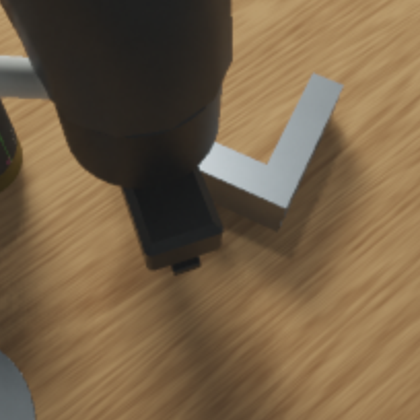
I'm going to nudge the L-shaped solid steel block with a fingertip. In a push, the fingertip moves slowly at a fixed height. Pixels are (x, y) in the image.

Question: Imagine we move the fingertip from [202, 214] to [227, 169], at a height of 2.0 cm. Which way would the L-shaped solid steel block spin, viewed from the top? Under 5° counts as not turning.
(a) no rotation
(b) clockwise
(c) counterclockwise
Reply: b

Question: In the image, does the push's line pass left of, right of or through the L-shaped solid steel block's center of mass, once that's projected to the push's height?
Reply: Left of it

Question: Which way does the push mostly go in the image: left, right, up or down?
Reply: up
